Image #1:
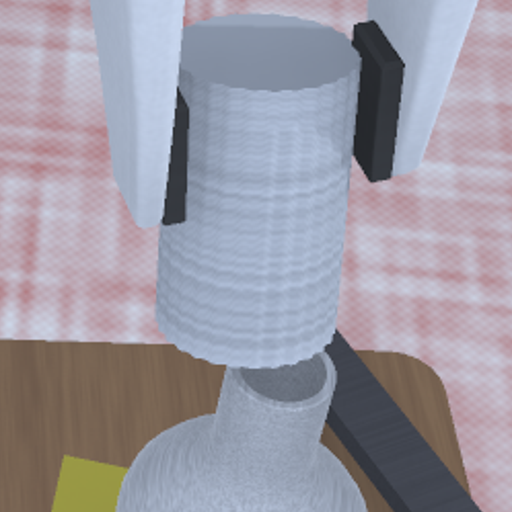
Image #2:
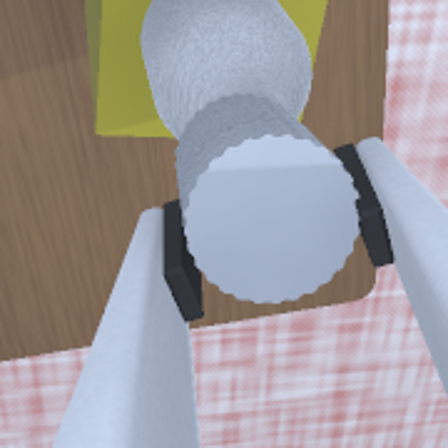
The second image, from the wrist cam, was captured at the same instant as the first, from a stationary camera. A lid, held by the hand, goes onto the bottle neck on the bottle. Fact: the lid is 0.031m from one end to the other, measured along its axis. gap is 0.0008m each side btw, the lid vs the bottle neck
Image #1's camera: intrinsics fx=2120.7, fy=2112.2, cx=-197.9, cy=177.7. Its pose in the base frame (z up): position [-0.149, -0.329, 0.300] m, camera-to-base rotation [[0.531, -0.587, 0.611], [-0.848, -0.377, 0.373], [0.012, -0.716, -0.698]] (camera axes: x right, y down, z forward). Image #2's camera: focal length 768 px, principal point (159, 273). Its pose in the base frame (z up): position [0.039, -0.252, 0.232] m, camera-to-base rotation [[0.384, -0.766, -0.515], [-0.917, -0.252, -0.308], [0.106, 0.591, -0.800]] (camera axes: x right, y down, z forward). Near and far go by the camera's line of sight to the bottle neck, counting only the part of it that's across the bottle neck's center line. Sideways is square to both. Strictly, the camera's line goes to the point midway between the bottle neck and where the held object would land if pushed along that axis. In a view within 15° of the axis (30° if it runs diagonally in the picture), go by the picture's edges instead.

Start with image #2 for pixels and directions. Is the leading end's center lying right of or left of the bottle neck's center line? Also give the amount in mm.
4 mm left
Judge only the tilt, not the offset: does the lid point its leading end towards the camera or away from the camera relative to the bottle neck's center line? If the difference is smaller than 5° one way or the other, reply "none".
away
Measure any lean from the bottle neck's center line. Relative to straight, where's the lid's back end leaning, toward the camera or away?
It's leaning toward the camera.
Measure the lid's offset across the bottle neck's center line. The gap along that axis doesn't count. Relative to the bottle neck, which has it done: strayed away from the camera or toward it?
toward
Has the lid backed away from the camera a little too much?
No
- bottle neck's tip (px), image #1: (282, 368)
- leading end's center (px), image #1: (244, 320)
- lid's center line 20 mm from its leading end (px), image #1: (256, 148)
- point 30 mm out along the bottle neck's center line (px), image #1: (336, 160)
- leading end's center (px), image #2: (240, 158)
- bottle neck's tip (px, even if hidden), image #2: (264, 151)
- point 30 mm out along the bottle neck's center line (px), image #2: (320, 272)
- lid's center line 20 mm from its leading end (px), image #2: (259, 195)
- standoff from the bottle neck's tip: 5 mm
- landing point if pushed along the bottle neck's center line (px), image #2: (234, 143)
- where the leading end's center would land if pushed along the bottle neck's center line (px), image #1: (237, 350)
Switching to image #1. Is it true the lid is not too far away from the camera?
No
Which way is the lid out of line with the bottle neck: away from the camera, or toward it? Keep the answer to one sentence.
It is out of line away from the camera.
